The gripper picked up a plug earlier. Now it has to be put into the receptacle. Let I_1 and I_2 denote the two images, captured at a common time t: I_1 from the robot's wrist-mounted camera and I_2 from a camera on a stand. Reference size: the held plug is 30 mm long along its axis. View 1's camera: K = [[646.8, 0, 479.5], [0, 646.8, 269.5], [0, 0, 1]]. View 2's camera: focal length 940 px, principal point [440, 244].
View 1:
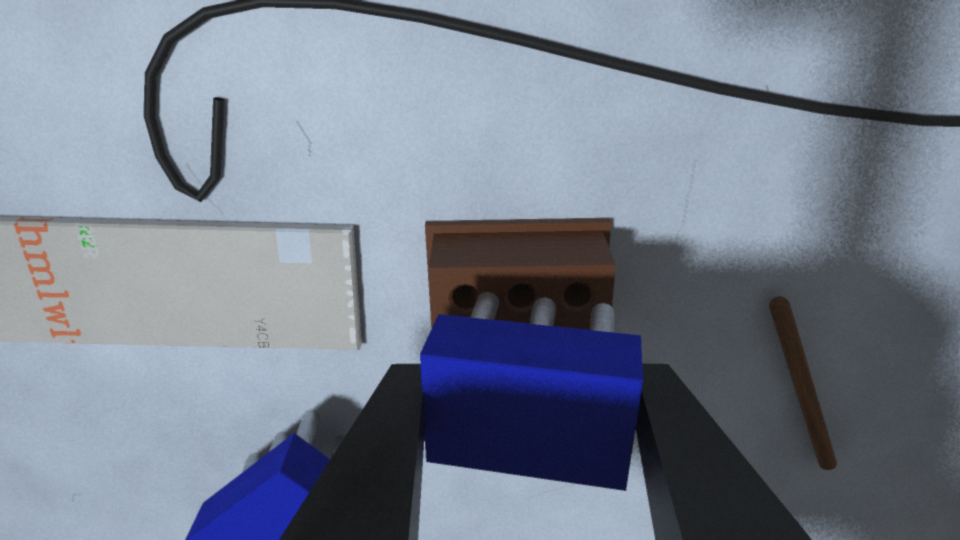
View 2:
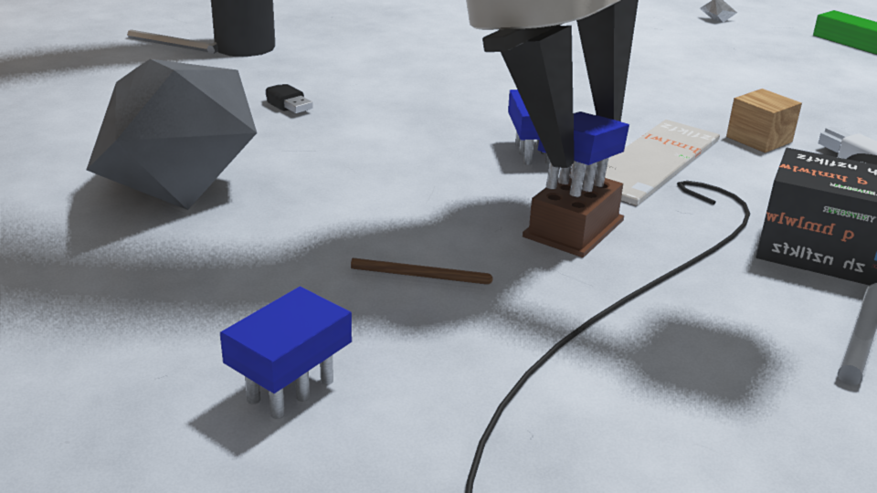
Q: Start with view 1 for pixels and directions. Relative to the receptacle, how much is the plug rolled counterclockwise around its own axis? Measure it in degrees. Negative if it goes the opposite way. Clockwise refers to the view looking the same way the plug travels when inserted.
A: -1
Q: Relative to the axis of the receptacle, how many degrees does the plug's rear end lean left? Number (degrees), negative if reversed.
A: 11
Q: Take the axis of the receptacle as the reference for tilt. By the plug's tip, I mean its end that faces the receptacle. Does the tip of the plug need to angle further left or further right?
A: Further left
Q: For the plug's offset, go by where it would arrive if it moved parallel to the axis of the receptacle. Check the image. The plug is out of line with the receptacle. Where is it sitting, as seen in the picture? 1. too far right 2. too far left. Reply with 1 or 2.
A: 1
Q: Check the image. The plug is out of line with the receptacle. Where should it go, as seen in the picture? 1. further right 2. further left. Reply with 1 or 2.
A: 2
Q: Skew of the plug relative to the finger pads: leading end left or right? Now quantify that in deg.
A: 11° right
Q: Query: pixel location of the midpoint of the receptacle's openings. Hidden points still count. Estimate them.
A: [521, 321]
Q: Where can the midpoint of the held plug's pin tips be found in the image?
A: [543, 331]
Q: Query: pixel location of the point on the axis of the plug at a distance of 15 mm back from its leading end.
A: [535, 374]
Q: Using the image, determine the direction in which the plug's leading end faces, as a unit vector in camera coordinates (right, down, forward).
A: [0.19, -0.47, 0.86]
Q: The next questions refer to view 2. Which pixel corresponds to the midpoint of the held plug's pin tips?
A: [574, 186]
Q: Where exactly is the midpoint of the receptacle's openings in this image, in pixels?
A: [578, 190]
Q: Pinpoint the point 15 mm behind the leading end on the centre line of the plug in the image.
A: [581, 154]
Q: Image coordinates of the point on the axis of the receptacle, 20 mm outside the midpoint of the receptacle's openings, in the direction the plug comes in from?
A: [583, 150]
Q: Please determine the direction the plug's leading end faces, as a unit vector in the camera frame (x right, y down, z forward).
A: [-0.13, 0.93, 0.36]
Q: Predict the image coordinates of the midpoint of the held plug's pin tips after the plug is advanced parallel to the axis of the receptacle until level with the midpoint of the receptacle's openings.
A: [574, 194]
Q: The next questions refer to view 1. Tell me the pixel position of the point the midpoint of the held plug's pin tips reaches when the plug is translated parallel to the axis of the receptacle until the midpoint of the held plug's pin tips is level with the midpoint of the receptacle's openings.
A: [541, 320]
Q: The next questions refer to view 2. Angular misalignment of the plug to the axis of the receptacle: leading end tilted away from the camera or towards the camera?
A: towards
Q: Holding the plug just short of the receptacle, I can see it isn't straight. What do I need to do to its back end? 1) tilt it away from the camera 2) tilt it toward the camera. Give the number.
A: 2
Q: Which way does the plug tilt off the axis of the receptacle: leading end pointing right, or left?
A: left
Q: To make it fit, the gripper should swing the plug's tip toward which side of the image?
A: Right
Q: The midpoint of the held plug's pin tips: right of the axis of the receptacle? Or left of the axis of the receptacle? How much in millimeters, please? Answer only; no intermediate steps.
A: 1.8 mm left
